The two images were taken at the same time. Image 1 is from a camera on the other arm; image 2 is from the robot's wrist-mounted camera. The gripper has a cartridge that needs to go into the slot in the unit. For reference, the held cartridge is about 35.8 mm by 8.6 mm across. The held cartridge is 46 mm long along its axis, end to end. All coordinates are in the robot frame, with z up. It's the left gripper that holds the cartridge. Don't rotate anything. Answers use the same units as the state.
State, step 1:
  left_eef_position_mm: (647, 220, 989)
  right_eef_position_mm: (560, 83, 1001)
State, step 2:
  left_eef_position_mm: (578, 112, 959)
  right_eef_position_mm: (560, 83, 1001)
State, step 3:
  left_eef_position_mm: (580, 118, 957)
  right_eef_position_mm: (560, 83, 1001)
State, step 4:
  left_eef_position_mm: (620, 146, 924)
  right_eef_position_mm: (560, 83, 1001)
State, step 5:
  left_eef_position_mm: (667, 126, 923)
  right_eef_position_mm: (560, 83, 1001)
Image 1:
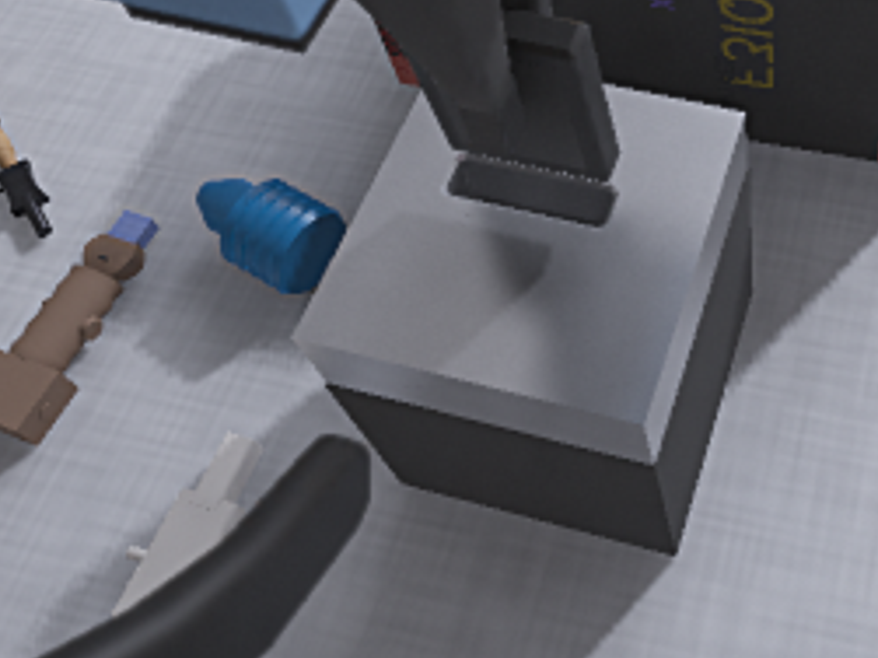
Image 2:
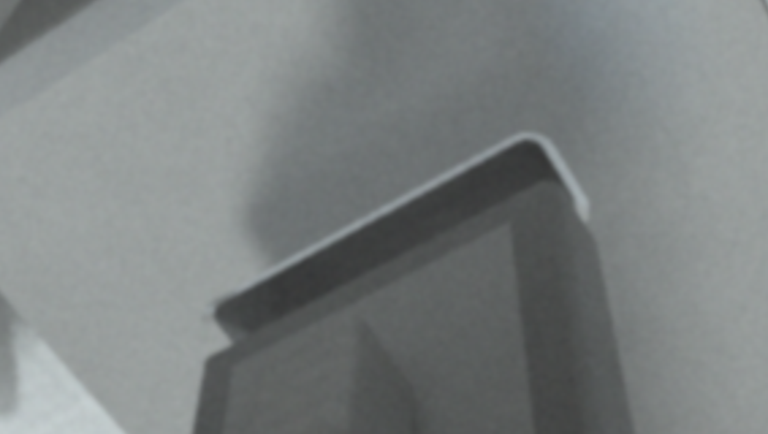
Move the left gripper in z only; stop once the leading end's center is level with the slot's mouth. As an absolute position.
(667, 126, 911)
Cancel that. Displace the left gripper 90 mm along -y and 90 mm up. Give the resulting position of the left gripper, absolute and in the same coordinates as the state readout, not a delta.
(667, 36, 1013)
